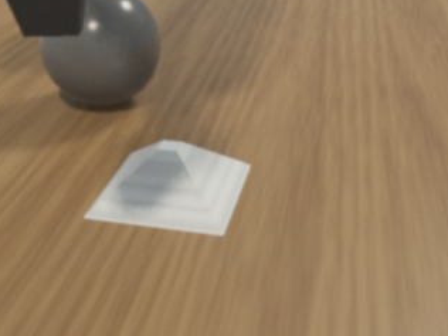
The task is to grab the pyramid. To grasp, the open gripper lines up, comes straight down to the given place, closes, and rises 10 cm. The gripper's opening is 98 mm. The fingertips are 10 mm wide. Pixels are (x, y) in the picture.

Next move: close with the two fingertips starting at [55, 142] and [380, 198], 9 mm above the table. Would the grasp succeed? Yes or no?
No
